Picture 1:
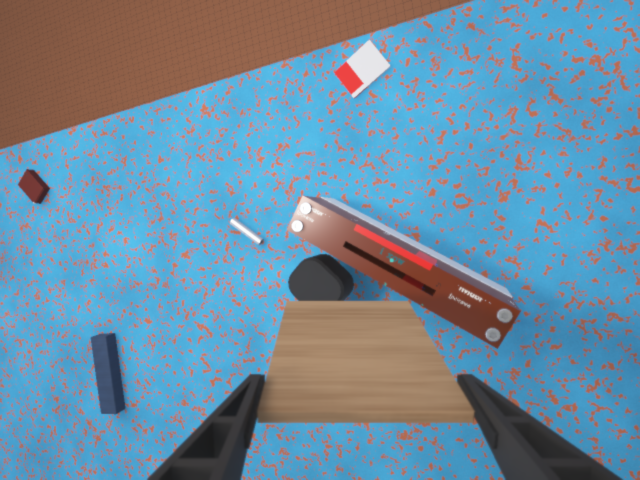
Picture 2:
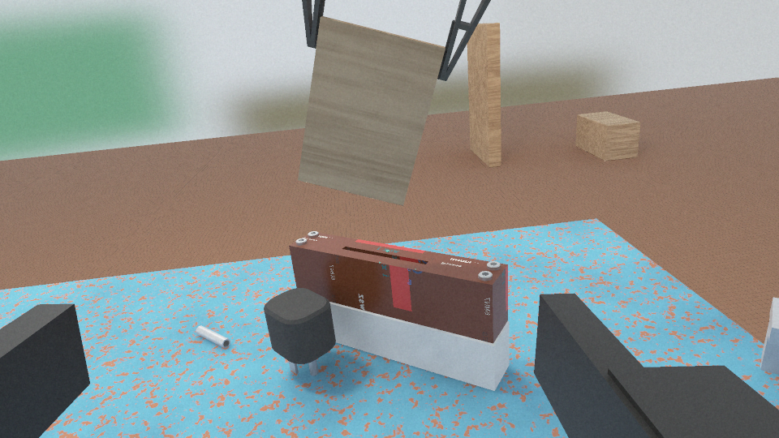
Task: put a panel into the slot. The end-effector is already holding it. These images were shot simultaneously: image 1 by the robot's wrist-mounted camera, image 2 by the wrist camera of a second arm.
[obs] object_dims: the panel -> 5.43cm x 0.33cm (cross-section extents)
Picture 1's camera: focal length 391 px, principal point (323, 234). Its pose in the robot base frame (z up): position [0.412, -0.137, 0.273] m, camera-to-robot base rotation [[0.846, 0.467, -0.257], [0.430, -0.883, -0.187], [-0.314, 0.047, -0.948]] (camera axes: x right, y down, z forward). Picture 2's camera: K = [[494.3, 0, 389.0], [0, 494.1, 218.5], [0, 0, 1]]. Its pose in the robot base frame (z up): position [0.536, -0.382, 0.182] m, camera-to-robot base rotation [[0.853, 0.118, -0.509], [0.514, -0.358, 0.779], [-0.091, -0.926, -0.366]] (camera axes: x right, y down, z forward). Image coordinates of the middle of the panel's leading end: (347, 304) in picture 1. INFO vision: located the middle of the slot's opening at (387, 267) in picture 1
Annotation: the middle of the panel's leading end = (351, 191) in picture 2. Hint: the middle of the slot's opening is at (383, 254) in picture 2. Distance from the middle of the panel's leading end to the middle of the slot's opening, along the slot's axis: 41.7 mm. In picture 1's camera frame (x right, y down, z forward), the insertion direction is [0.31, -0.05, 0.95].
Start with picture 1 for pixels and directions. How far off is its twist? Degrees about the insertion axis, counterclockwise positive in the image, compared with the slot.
+26
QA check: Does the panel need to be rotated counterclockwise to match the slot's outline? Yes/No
No
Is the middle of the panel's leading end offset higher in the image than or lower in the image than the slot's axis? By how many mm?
Lower, 11.6 mm
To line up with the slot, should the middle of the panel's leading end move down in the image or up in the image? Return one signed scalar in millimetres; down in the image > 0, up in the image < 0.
-11.6
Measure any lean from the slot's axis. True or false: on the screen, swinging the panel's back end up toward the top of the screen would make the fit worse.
False
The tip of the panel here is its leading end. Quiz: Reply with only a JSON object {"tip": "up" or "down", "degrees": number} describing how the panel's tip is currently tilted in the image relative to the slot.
{"tip": "up", "degrees": 8}
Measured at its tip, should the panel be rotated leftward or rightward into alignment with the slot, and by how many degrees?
Rightward, 18°
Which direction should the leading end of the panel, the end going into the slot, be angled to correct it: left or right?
right
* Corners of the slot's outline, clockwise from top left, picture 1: (345, 240), (436, 290), (432, 296), (342, 246)
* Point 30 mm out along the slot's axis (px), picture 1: (377, 276)
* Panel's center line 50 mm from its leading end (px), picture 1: (356, 360)
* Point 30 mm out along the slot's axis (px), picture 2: (377, 204)
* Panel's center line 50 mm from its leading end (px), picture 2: (370, 96)
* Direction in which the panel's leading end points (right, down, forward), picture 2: [-0.21, 0.84, 0.50]
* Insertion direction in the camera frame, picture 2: [0.09, 0.93, 0.37]
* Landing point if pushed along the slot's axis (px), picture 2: (360, 265)
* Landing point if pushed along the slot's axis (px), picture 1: (366, 287)
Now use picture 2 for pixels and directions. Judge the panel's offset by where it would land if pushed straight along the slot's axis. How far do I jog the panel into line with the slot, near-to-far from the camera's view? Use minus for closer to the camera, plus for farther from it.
+9.7 mm
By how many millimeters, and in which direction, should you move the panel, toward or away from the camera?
9.7 mm away from the camera
